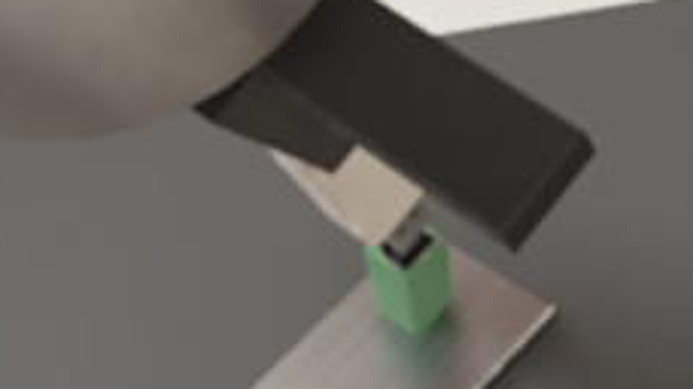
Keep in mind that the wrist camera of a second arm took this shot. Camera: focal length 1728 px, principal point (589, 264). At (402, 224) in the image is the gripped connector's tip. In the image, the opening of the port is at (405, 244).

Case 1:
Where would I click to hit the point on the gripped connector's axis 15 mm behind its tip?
(373, 189)
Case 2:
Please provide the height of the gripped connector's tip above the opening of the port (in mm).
6.5
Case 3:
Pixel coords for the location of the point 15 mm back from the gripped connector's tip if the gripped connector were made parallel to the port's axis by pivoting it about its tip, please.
(393, 166)
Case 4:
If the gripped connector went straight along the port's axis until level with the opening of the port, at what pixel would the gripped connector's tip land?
(406, 248)
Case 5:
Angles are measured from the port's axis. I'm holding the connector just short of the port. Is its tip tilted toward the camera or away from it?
Away from the camera.
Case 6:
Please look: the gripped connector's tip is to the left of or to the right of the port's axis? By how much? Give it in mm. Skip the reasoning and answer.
0.1 mm right
